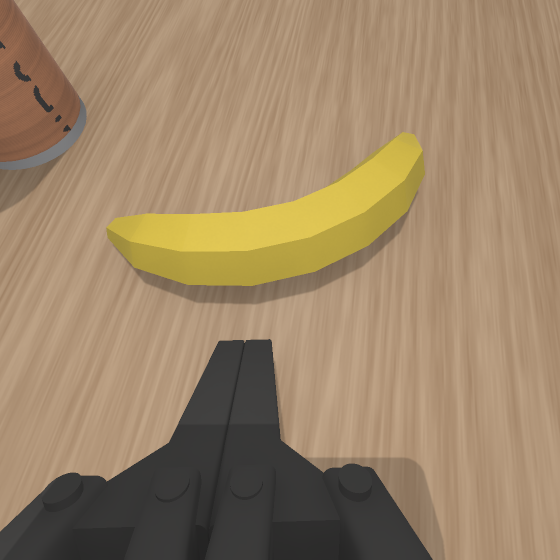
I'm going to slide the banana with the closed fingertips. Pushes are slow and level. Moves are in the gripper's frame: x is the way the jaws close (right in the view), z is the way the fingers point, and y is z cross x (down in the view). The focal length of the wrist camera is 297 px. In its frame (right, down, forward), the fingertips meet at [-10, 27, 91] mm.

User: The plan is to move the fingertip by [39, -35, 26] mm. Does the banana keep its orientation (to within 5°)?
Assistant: No
